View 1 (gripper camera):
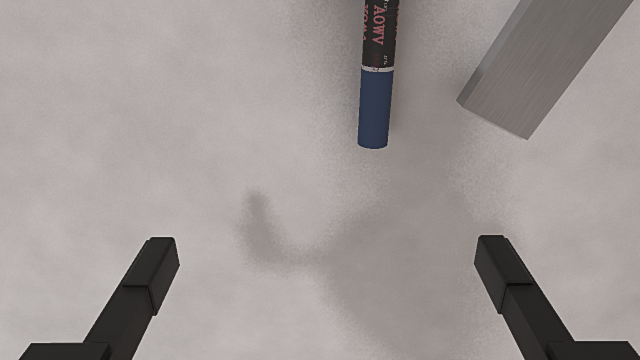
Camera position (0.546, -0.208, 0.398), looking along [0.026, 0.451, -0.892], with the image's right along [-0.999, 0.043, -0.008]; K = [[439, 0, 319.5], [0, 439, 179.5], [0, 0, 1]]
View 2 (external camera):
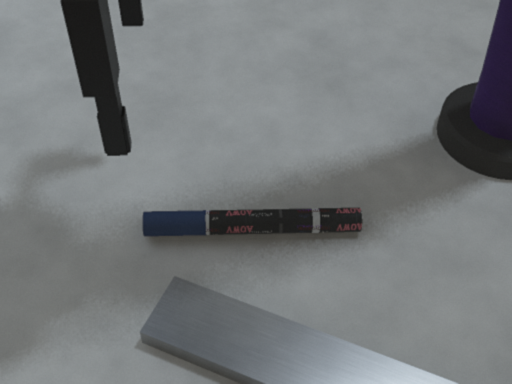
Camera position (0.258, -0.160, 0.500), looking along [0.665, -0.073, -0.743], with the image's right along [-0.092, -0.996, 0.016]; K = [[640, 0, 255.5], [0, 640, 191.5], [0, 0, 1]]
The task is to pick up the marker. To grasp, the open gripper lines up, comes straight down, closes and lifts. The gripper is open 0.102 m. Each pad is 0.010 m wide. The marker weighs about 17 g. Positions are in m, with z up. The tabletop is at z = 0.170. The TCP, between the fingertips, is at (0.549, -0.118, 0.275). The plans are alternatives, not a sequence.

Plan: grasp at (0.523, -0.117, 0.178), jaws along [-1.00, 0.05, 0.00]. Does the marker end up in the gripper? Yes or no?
Yes

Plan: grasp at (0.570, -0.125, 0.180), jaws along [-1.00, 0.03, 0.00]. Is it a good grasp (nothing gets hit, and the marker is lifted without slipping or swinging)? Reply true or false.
false

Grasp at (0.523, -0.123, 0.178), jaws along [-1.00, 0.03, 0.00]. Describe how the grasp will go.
It's held firmly, and lifts cleanly.
